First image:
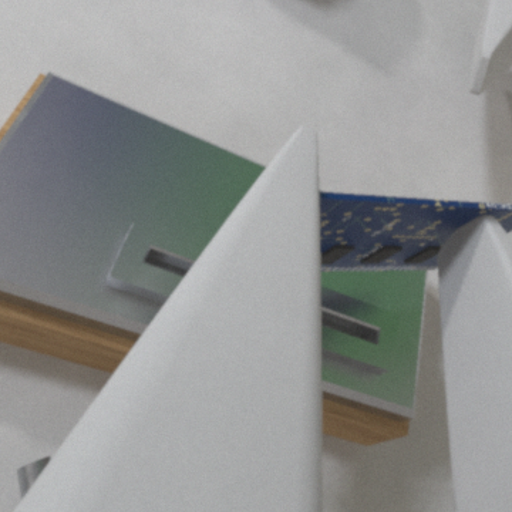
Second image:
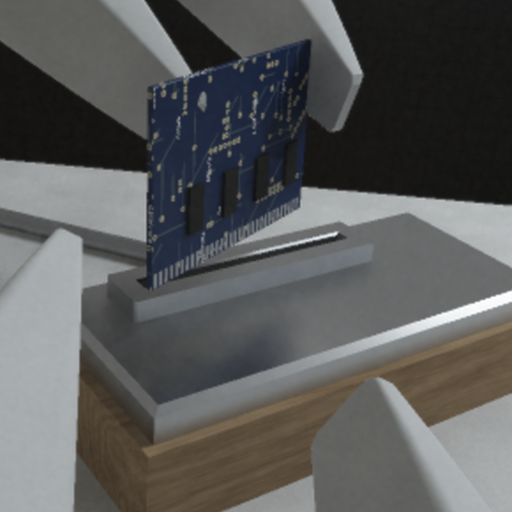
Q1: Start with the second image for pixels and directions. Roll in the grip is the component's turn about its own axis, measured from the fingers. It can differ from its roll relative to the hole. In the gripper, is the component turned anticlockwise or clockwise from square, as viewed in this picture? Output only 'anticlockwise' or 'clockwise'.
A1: anticlockwise

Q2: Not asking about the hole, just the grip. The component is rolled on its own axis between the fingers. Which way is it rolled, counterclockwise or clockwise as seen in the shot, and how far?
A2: Counterclockwise, 21°

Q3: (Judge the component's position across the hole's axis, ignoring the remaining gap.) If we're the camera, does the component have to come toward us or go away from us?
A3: away from us

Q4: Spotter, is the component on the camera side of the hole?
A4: Yes

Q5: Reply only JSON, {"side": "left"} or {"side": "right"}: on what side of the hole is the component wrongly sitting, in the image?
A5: {"side": "left"}

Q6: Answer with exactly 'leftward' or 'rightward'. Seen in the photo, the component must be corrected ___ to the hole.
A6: rightward

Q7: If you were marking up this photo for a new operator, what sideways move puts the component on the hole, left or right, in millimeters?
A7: Right, 5.0 mm

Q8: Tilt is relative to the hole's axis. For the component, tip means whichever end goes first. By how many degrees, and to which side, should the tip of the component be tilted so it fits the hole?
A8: 2° to the left

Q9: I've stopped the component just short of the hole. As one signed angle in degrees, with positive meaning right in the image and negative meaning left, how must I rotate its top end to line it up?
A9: 2°

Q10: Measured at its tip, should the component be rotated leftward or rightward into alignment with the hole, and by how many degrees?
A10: Leftward, 2°

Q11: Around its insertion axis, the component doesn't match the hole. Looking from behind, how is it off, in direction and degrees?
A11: Counter-clockwise by 21°
